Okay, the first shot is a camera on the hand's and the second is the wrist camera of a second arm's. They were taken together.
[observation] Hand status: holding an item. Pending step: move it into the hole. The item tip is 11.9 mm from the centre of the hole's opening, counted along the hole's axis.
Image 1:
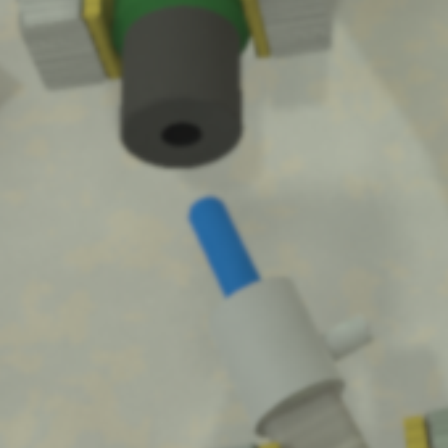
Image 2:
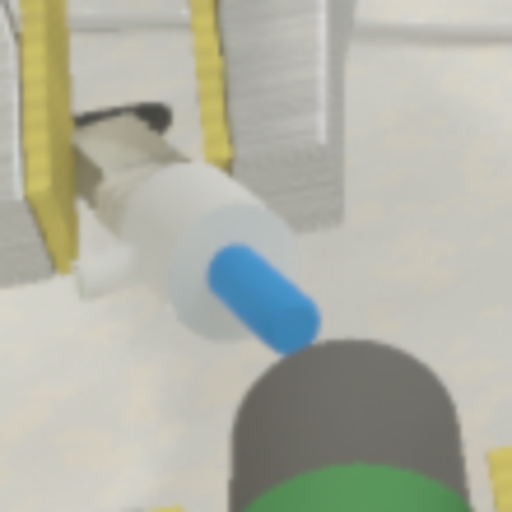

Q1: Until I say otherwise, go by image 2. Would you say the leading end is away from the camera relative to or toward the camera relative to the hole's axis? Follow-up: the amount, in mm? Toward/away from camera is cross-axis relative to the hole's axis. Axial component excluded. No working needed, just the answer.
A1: 1.2 mm toward
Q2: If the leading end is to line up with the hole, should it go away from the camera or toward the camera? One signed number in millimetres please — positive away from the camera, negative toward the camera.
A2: 1.2
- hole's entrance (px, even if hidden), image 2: (345, 438)
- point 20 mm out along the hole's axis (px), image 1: (181, 276)
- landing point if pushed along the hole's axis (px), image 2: (298, 425)
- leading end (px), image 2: (296, 329)
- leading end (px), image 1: (203, 204)
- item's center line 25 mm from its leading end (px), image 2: (192, 234)
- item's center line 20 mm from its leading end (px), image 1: (273, 350)
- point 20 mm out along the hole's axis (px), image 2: (336, 283)
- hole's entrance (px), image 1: (181, 135)
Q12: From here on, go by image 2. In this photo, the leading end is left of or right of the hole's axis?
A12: left
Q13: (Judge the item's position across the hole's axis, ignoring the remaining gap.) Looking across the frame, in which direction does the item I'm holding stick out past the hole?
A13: To the left.
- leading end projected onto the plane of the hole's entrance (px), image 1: (202, 124)
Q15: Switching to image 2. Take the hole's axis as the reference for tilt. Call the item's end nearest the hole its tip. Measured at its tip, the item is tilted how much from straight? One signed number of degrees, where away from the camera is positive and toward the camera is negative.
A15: -11°
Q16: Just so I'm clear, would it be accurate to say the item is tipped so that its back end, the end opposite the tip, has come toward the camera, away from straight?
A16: No
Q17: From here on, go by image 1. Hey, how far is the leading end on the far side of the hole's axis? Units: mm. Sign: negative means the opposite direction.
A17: -2.1
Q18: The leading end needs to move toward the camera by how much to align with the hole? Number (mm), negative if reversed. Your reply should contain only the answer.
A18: -2.1
